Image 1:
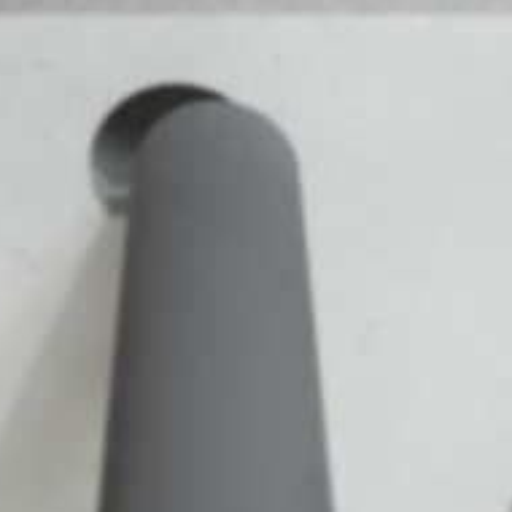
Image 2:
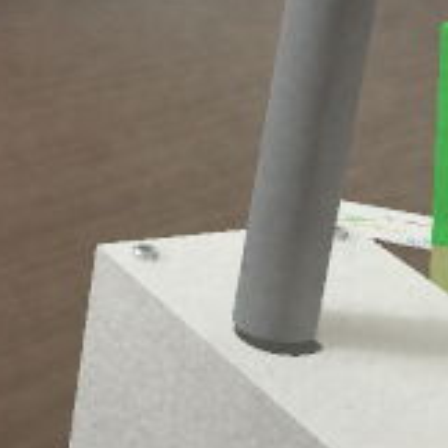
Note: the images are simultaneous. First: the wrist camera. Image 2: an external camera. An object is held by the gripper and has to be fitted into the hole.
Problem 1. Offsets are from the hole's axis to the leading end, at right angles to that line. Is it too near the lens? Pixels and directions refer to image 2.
No
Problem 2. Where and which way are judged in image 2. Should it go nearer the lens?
Yes
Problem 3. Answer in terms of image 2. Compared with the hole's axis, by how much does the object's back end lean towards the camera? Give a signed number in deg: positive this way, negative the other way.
-0.7
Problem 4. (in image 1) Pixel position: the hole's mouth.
[176, 167]
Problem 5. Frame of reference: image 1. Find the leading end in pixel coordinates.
[215, 180]
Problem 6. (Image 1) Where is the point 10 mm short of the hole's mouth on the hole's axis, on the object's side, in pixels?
[173, 216]
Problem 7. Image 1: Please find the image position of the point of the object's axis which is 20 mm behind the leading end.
[215, 289]
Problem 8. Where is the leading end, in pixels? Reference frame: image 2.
[275, 323]
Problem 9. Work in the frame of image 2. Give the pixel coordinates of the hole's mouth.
[280, 334]
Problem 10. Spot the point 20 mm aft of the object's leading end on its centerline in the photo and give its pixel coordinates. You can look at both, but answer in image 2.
[297, 195]
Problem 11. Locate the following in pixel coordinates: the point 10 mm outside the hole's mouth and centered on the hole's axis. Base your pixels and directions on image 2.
[291, 270]
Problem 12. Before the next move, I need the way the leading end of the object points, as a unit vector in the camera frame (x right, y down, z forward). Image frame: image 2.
[-0.16, 0.95, 0.25]
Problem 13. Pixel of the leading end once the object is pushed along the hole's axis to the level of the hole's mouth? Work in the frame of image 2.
[275, 324]
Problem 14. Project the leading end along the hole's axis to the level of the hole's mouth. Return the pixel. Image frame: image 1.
[215, 179]
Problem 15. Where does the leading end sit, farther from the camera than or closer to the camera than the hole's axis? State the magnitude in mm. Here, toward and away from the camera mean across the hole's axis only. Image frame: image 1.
0.8 mm farther
